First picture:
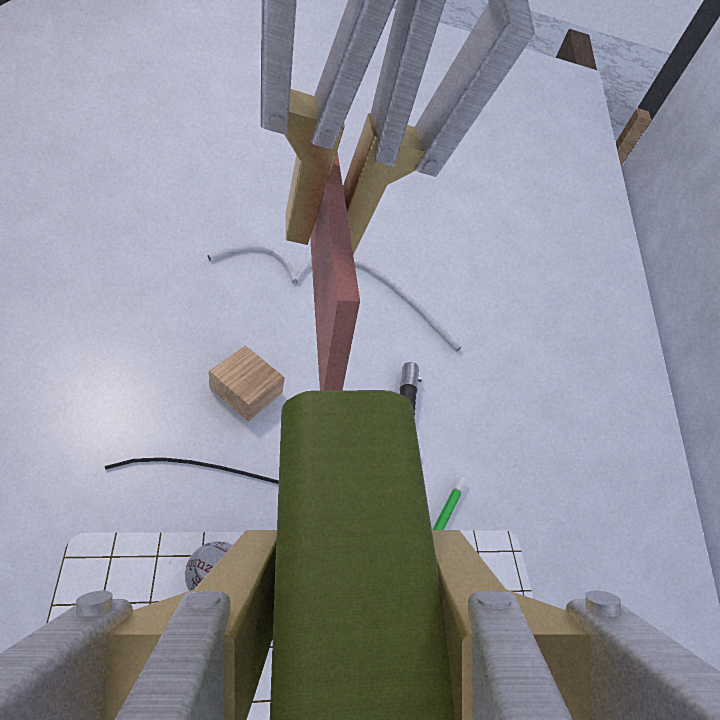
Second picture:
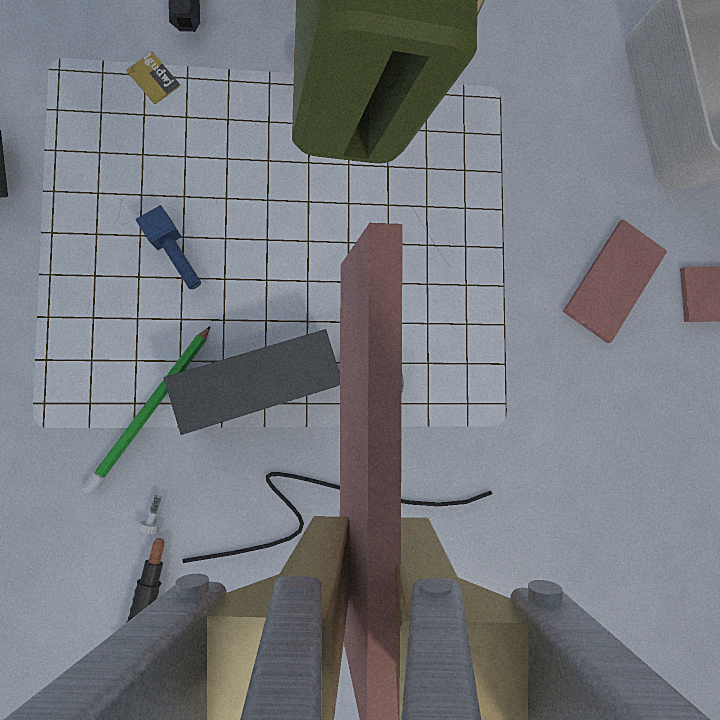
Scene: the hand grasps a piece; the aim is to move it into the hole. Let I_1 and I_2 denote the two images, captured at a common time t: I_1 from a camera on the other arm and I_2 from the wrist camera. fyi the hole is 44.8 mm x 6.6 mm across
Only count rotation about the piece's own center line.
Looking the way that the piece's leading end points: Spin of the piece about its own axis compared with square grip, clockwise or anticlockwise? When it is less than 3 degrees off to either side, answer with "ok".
clockwise

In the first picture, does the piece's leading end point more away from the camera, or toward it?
toward

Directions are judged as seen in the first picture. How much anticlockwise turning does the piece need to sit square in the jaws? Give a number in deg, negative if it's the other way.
-10

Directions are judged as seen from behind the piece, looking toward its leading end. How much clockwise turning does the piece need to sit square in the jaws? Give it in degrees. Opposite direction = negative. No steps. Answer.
-10
